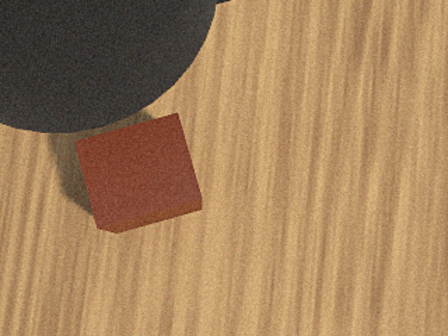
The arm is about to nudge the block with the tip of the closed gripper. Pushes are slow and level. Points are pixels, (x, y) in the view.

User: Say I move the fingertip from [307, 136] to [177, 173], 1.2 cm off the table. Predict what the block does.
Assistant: It slides along with almost no turn.

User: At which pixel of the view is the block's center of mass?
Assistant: [144, 178]

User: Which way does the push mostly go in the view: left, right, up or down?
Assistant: left
